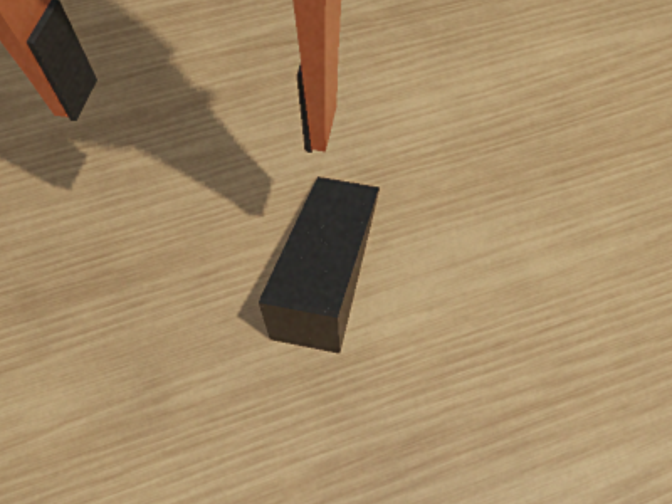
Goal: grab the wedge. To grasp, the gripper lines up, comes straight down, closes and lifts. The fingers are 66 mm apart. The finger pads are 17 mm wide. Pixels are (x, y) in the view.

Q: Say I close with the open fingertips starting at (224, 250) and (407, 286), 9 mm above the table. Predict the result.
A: It's held firmly, and lifts cleanly.
